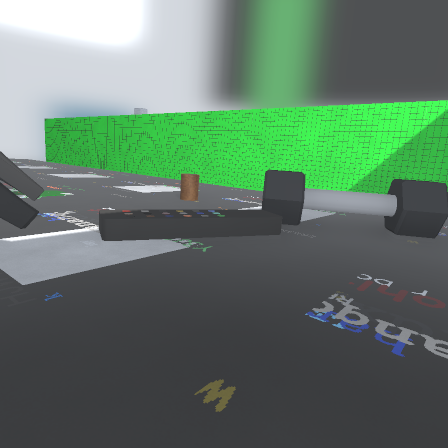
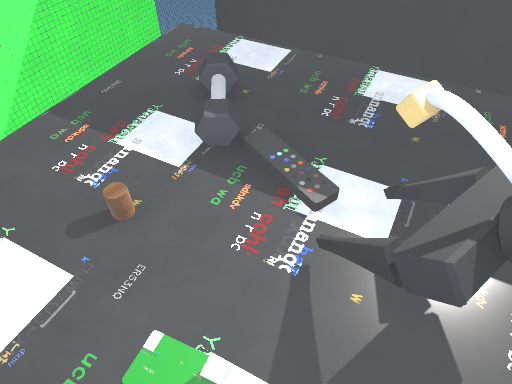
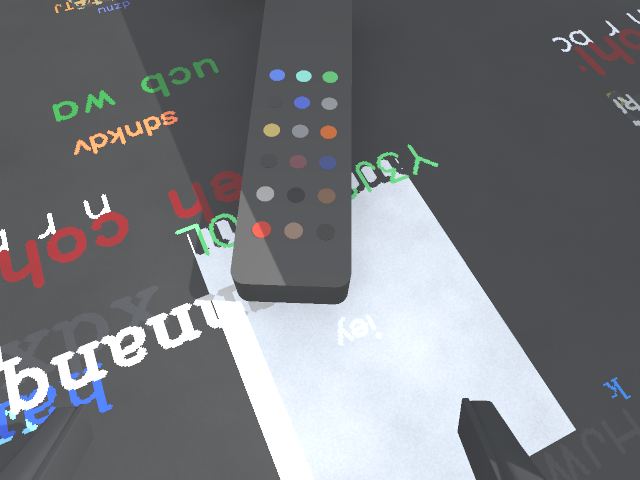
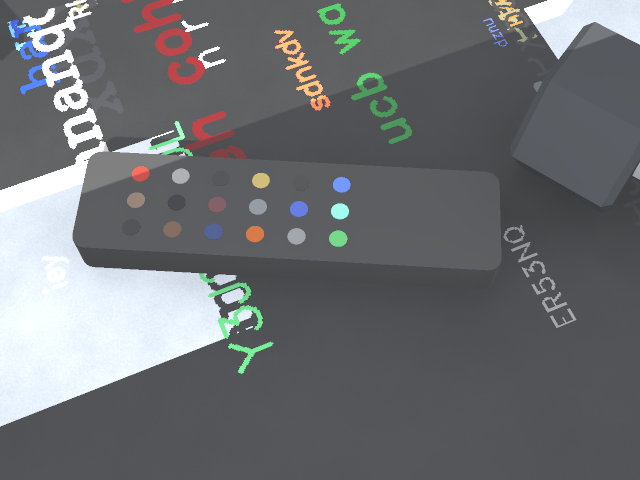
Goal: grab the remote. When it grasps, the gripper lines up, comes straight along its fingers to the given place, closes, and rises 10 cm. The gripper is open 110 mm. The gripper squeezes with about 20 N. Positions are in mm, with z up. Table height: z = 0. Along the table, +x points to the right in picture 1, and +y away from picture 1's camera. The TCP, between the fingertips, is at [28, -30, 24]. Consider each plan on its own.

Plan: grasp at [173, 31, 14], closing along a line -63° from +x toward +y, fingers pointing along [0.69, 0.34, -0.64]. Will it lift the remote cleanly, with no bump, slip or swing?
Yes

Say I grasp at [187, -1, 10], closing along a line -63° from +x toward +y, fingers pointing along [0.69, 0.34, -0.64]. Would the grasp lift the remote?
No.

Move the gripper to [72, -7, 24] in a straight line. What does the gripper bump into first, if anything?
Nothing

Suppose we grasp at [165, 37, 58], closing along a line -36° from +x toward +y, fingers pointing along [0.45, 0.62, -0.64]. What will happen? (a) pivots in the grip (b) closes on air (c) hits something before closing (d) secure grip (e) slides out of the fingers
b

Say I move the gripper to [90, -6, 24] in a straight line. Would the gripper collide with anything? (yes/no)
no

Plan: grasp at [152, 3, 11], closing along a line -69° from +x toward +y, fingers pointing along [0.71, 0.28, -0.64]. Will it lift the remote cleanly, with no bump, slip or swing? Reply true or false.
true

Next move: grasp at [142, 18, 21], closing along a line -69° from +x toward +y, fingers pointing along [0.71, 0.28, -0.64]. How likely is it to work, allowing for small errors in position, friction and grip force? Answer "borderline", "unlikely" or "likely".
borderline

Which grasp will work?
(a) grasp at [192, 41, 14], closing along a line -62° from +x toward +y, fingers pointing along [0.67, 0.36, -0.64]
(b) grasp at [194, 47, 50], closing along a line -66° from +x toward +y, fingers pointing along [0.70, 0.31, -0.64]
(a)

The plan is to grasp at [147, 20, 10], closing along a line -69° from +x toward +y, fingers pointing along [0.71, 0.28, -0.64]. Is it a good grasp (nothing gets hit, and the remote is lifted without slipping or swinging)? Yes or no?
Yes
